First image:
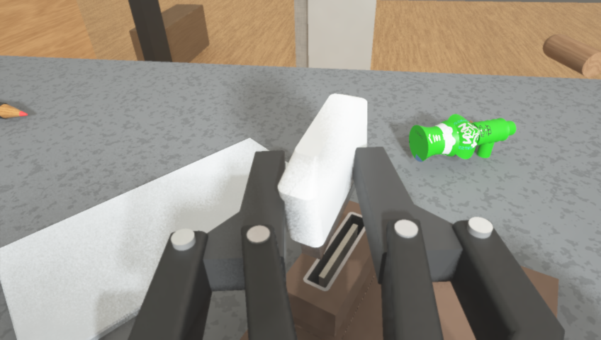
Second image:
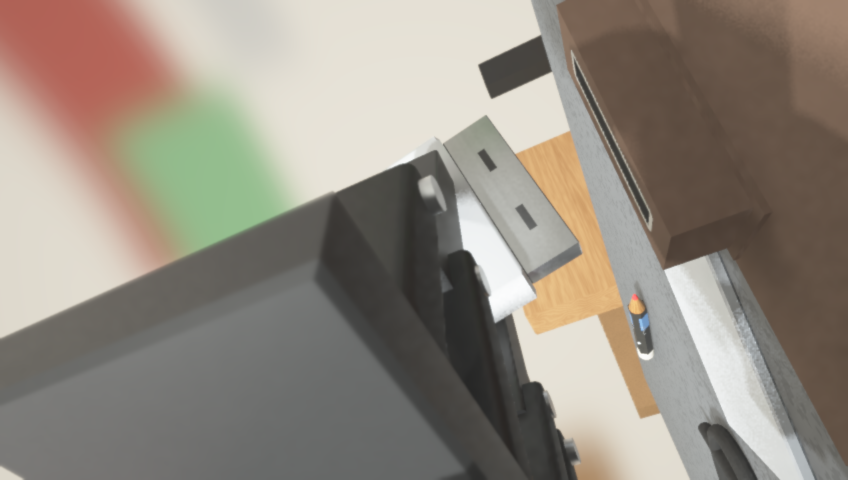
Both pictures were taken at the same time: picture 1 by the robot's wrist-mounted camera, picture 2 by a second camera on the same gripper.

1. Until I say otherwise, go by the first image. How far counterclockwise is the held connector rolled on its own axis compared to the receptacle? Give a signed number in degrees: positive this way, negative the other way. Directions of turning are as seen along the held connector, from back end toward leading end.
4
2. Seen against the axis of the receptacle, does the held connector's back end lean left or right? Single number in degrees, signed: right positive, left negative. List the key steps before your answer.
Leading end at (333, 213)
30 mm back along its center line: (326, 144)
If it were straight, that would be at (336, 131)
The difference has a component of 8.5 px left
At about 3.79 px/mm, that's 8.5 / 3.79 = 2.2 mm
Its back end leans asin(2.2 / 30) = 4° that way, so its leading end points right
Answer: -4
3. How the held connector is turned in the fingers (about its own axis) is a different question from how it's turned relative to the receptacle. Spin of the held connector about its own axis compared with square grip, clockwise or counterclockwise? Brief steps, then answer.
Across its leading end, its midline runs from (324, 210) to (342, 215)
Square in the fingers, that would run from (323, 213) to (342, 212)
So it's rolled about 28° clockwise
Answer: Clockwise
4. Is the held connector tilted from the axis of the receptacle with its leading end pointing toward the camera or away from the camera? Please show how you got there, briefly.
If it were straight, the held connector would be seen about 47° from end-on
It's seen about 36° from end-on
Its back end leans 47 - 36 = 11° toward the camera, so its leading end points away from the camera
Answer: Away
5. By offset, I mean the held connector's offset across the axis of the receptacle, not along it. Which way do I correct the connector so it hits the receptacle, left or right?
right
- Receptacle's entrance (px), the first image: (339, 247)
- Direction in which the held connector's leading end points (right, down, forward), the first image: [0.12, 0.67, 0.73]
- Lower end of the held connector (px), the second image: (532, 179)
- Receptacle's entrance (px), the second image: (609, 137)
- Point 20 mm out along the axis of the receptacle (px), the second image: (505, 180)
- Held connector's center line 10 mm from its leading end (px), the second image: (487, 208)
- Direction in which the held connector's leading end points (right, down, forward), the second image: [0.83, -0.54, -0.13]
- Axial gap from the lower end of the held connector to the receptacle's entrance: 15.4 mm
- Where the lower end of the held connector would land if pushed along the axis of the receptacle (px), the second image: (611, 147)
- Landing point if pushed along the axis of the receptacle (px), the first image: (332, 246)
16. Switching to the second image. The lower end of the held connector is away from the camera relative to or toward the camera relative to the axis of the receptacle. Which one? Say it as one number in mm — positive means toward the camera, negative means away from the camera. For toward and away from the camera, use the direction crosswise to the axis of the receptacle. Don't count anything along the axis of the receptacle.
-1.9
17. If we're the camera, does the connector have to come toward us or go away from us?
toward us
